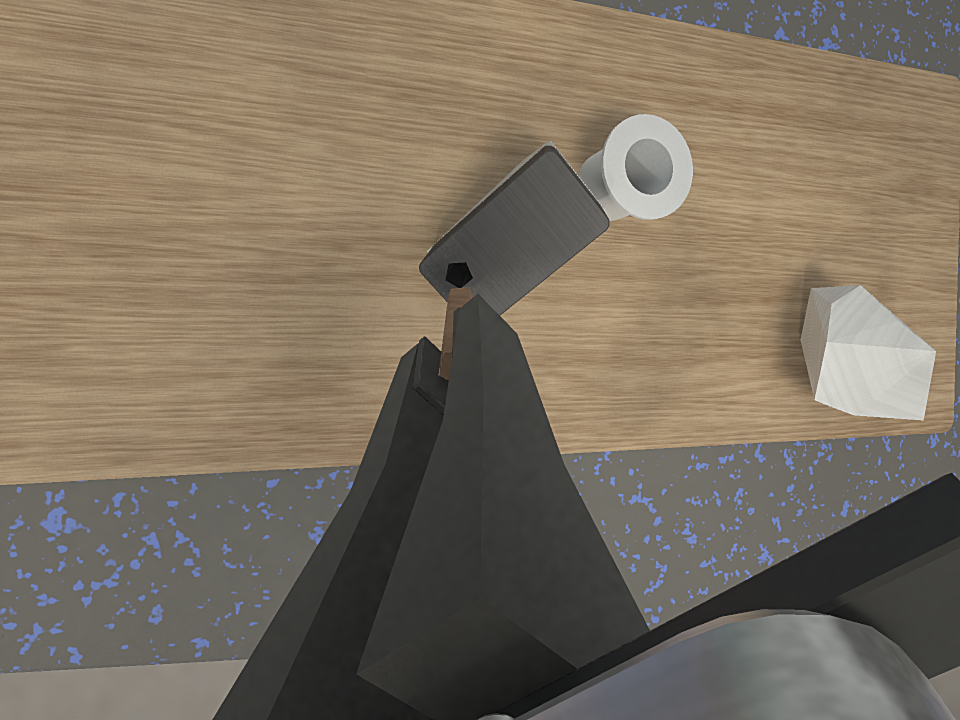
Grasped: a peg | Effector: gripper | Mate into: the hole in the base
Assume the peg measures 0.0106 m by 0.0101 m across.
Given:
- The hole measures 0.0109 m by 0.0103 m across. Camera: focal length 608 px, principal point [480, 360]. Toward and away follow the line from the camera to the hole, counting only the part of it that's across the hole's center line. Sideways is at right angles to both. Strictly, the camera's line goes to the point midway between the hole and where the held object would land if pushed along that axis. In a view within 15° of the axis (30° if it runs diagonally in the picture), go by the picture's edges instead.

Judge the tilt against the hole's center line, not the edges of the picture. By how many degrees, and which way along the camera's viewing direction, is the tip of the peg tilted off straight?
5° away from the camera
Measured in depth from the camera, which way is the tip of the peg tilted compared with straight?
Away from the camera
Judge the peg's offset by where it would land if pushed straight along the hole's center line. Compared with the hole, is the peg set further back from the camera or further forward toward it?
Further back
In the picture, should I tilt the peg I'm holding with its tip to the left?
No
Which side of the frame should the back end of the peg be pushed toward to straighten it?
Left
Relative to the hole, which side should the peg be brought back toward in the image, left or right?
Left
